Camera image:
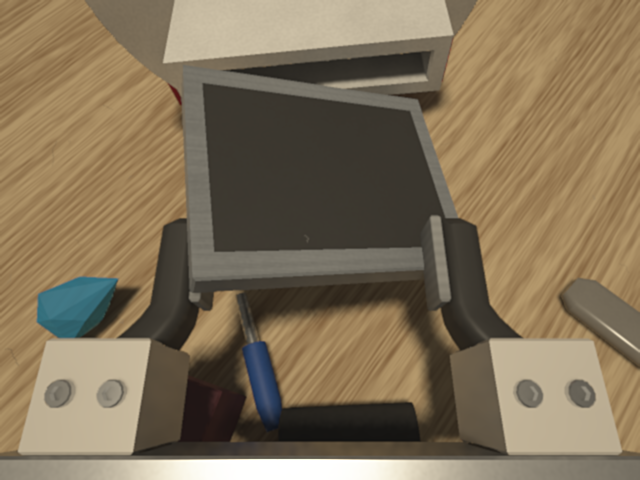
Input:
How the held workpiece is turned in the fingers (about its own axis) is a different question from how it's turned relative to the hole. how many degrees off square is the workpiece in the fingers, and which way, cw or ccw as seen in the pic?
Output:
20° cw

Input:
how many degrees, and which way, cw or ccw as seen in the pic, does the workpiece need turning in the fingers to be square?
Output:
20° ccw

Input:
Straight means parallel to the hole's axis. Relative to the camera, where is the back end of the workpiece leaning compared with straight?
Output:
Away from the camera

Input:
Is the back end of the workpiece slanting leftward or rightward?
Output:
It slants rightward.

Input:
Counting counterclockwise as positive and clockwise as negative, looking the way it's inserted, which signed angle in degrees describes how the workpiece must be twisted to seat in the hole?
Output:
25°
